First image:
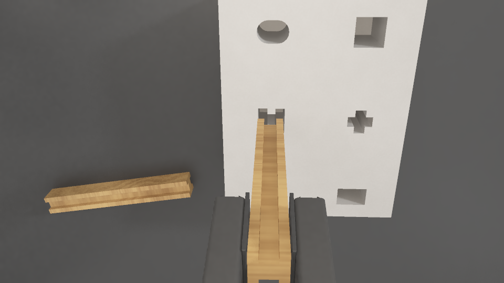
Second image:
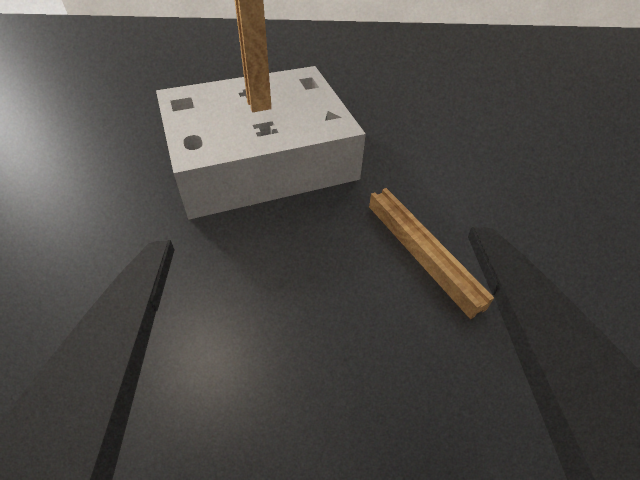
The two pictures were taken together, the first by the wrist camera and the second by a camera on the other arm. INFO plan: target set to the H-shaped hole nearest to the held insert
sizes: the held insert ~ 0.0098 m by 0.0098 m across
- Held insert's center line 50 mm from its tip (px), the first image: (269, 201)
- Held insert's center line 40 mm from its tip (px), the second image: (250, 21)
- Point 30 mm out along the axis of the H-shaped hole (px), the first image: (271, 153)
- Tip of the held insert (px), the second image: (259, 105)
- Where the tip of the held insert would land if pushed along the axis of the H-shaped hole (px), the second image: (261, 130)
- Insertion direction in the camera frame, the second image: [-0.03, 0.66, 0.75]
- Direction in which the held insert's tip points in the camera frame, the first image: [0.04, -0.43, 0.90]
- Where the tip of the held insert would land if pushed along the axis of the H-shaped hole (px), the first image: (270, 116)
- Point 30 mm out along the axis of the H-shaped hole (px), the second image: (260, 74)
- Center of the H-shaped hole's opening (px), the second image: (265, 128)
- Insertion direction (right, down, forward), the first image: [0.04, -0.43, 0.90]
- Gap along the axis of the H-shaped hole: 14 mm
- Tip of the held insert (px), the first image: (270, 130)
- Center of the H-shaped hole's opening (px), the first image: (271, 120)

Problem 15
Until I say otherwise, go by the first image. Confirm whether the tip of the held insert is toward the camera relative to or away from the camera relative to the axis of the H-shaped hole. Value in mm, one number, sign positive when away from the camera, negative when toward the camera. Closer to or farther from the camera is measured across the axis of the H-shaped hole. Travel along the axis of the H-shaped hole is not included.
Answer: -2

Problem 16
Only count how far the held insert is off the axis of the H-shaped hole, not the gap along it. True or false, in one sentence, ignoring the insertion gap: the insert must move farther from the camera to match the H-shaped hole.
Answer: True, it must move farther from the camera.
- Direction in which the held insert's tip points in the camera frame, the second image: [-0.03, 0.66, 0.75]

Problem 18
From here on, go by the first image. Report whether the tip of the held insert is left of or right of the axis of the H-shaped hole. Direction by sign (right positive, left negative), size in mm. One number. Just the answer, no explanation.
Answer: 0
